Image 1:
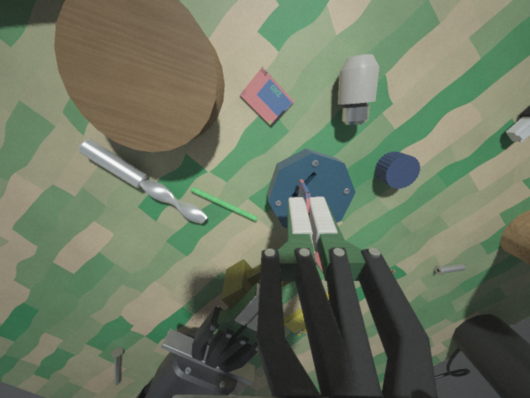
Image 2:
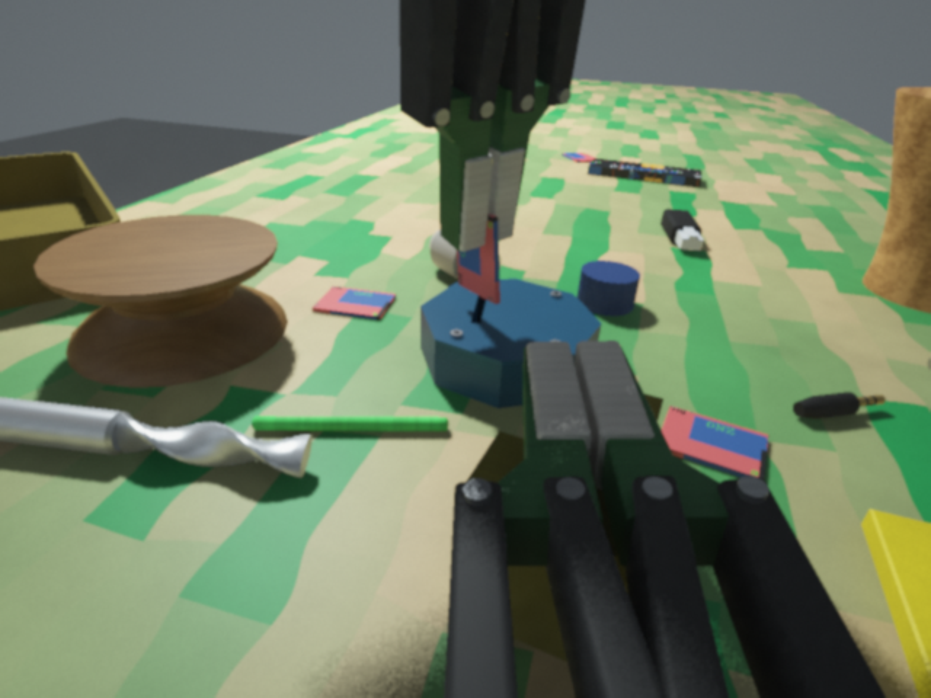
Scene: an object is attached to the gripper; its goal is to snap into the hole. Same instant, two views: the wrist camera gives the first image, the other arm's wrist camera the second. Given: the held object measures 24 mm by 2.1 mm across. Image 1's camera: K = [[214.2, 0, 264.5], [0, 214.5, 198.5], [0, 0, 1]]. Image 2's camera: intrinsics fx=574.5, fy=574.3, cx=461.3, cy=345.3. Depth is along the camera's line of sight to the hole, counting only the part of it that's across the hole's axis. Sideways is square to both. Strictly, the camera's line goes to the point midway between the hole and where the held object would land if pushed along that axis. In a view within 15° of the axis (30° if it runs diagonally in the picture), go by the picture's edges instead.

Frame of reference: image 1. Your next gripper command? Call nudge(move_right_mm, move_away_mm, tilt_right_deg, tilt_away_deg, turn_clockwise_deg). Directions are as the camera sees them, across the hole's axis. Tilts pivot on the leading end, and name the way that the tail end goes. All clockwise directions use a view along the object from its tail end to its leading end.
nudge(5.5, -1.7, 2, 6, 42)
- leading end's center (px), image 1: (300, 195)
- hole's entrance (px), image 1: (303, 185)
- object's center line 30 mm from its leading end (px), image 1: (307, 210)
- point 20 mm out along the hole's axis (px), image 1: (309, 195)
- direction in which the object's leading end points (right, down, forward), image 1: [0.02, -0.33, 0.94]
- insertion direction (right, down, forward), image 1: [-0.05, -0.39, 0.92]
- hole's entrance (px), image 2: (479, 308)
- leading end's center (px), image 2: (478, 293)
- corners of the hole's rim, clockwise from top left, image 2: (478, 294), (487, 294), (480, 324), (470, 323)
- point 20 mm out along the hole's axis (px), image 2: (482, 260)
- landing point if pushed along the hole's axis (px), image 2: (477, 314)
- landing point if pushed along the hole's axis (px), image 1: (298, 190)
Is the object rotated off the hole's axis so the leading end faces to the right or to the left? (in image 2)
right
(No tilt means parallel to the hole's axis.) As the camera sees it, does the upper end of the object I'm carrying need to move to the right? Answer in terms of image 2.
Yes
